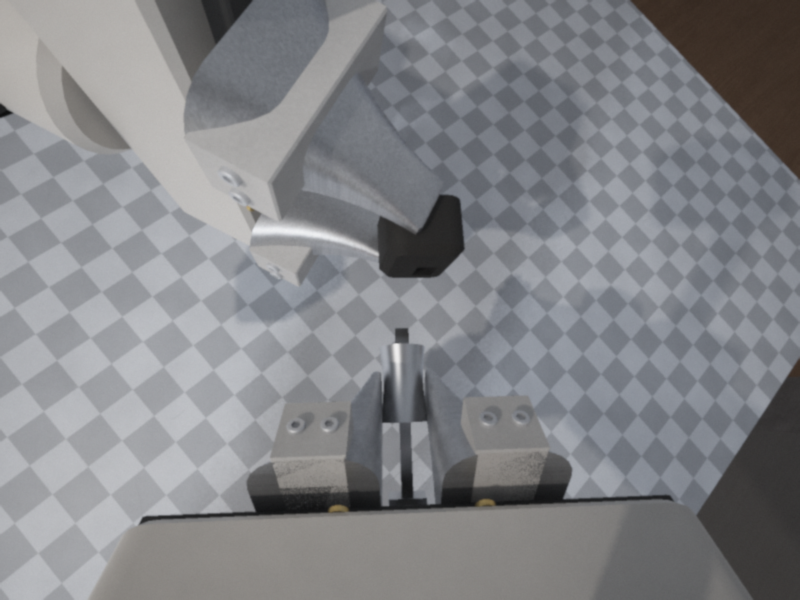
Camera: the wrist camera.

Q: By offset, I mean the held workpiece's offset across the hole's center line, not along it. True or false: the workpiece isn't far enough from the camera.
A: False
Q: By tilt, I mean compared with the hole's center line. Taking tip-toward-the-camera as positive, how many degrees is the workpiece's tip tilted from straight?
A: -4 degrees
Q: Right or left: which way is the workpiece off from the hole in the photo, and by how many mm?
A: Left, 9 mm
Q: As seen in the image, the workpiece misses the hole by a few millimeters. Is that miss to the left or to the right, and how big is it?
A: To the left, 9 mm
